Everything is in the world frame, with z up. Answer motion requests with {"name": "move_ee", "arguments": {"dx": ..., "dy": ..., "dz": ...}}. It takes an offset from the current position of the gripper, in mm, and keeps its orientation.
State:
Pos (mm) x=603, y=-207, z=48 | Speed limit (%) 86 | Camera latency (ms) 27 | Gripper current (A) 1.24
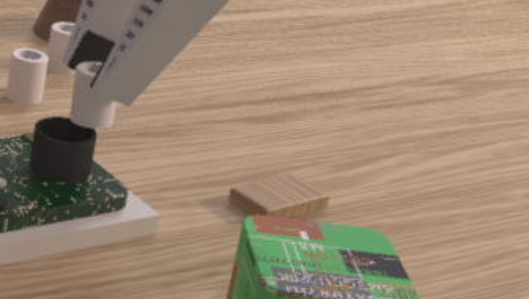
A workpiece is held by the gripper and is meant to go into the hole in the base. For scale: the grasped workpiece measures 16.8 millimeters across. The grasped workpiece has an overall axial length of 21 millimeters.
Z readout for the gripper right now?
48 mm
